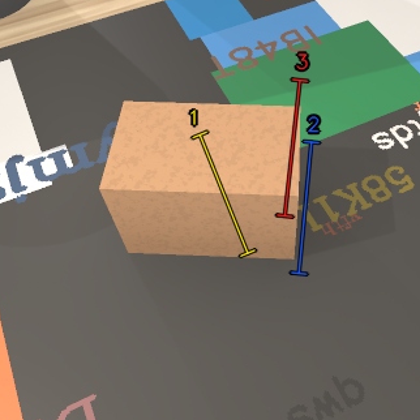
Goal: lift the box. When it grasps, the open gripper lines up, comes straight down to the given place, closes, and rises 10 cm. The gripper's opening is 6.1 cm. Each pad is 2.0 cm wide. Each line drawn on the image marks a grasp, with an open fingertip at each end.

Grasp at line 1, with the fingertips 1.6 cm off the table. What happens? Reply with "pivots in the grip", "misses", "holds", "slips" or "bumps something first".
holds
